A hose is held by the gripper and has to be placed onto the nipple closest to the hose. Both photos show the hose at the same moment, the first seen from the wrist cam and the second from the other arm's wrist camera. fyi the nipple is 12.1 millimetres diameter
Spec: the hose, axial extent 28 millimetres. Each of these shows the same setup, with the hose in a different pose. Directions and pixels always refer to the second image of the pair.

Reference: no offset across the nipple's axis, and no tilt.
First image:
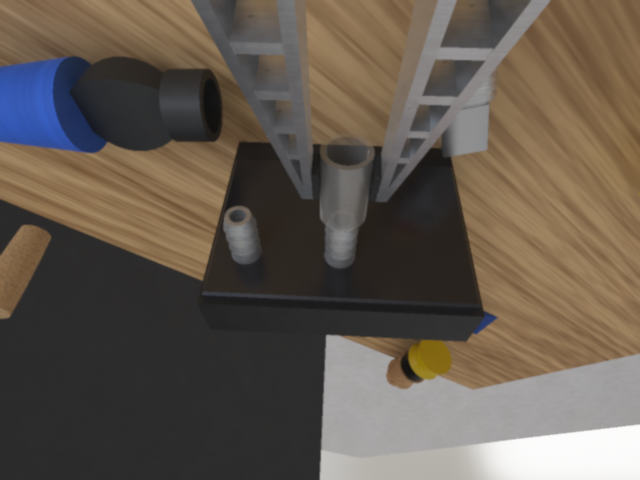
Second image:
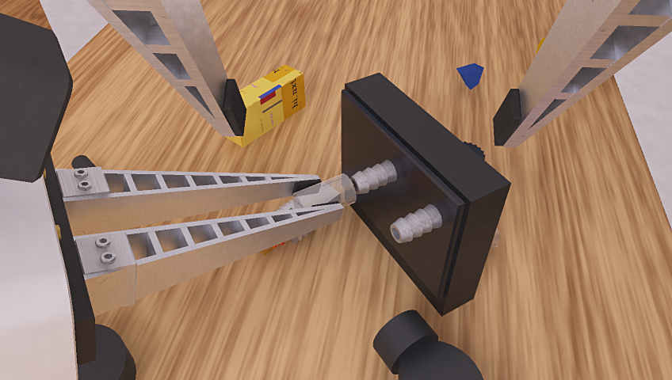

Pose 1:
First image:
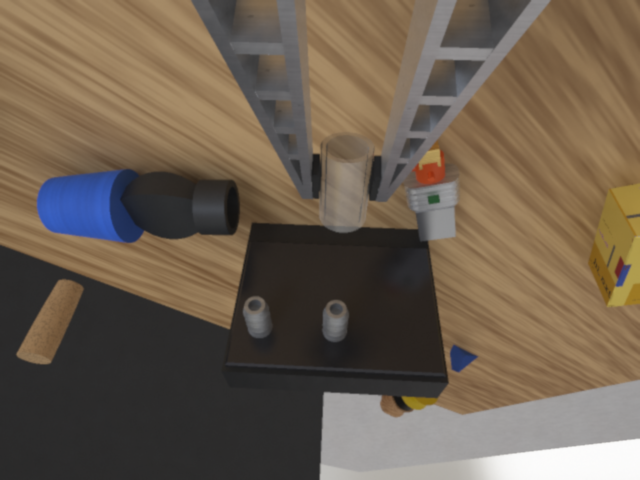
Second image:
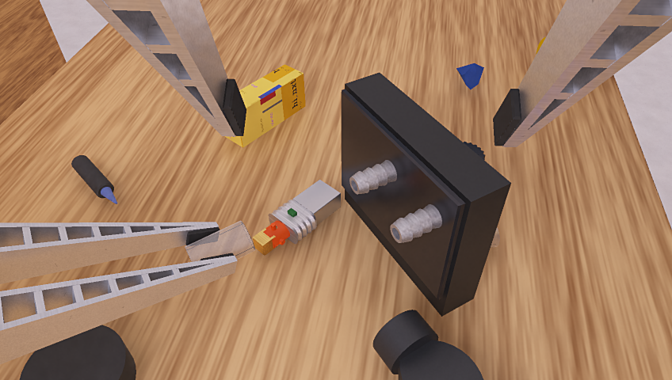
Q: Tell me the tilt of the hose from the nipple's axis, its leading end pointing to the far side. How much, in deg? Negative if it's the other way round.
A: -4.0
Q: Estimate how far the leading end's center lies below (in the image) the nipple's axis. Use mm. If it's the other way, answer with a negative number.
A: 2.5

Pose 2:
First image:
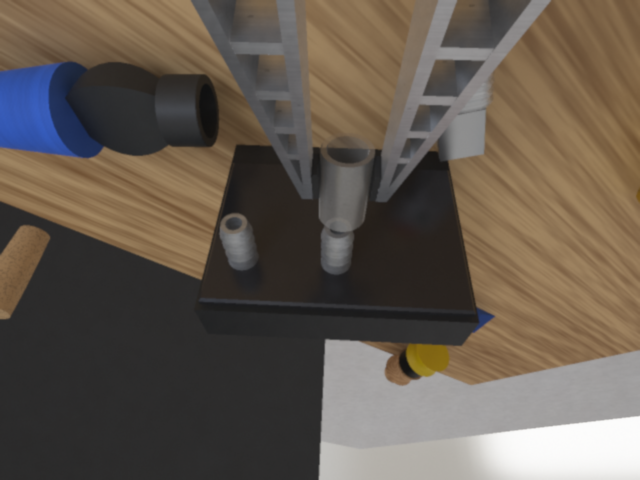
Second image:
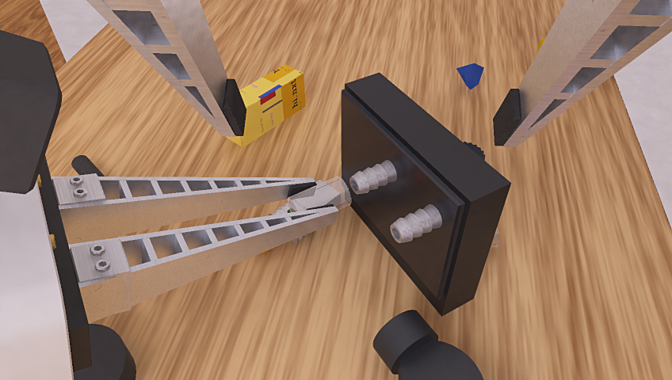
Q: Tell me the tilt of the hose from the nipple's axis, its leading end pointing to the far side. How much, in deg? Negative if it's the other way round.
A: -3.2
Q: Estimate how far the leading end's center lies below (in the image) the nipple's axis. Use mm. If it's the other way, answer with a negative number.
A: 0.2

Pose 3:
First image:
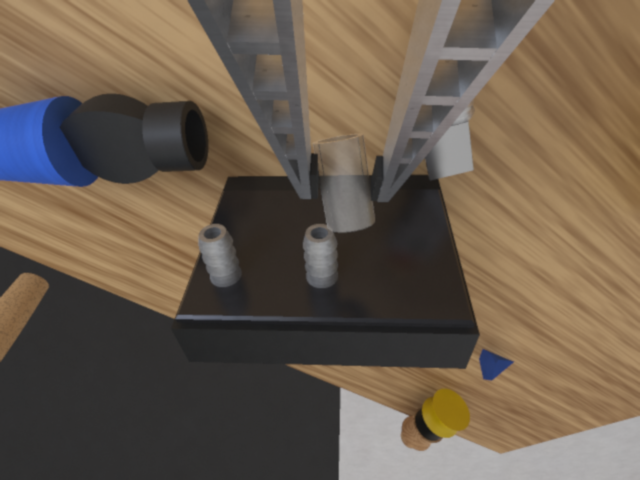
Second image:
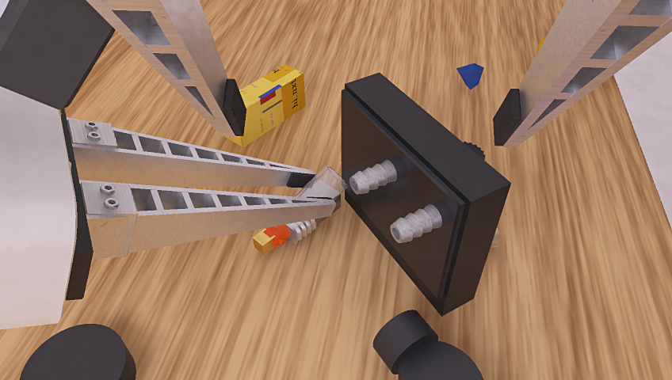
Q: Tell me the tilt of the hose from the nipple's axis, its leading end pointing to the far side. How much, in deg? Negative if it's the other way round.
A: -12.5
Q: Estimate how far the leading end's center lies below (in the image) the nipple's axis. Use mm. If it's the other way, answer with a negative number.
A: -8.0
